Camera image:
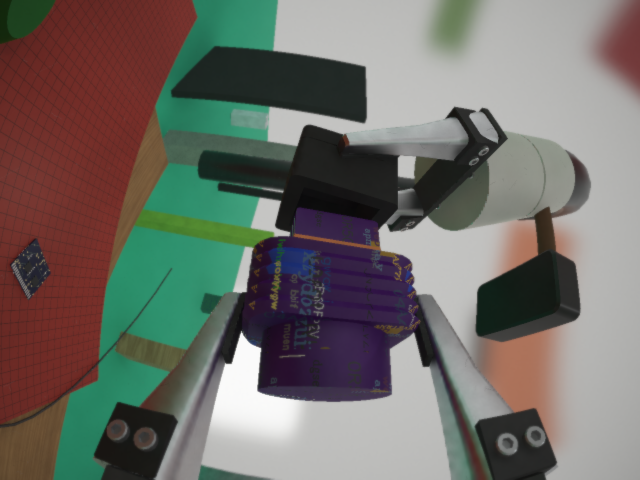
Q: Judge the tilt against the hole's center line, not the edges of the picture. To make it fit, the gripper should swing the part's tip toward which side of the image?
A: Right

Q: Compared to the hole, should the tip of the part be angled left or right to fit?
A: Right.

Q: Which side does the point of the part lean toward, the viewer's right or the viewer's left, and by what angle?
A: The viewer's left, 6.3°

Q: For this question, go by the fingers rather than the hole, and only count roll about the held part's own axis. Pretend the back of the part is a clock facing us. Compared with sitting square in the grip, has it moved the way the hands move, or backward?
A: It has moved the way the hands move, 14.7°.

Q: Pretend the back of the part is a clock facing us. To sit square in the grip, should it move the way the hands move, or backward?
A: It should move backward, 14.7°.

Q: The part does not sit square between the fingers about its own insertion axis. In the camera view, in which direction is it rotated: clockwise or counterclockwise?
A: Clockwise

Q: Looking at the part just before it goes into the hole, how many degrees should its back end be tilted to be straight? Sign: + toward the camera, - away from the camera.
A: -7.5°

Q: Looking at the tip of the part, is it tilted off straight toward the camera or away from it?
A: Away

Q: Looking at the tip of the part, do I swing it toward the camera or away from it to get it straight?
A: Toward

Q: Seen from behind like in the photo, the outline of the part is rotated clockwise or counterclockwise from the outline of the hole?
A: counterclockwise

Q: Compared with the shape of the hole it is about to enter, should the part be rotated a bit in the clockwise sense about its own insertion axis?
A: Yes

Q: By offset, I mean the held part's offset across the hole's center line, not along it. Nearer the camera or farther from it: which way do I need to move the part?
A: Farther from it.

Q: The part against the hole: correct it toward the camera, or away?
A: away
